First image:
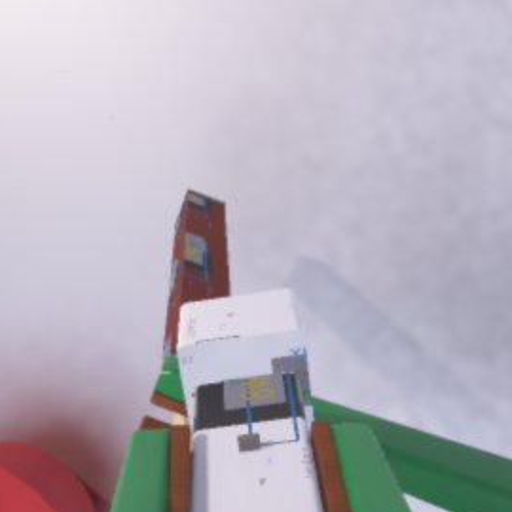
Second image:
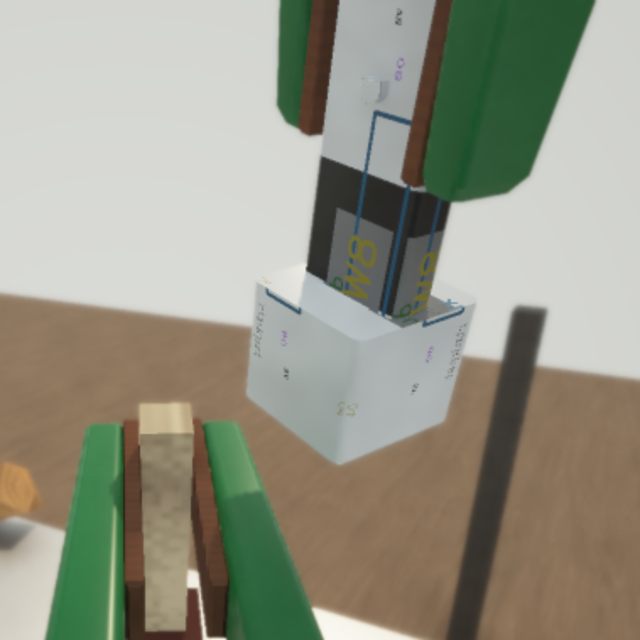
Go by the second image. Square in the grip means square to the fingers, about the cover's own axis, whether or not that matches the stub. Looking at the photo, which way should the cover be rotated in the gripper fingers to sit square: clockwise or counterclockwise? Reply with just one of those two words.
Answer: clockwise
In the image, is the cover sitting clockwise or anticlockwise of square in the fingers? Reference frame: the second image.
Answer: anticlockwise
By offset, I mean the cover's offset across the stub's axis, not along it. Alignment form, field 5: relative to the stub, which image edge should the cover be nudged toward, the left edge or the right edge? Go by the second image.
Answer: Left edge
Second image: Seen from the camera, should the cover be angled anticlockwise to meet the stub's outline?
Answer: No
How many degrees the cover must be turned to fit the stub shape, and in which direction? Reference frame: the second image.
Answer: 29° clockwise
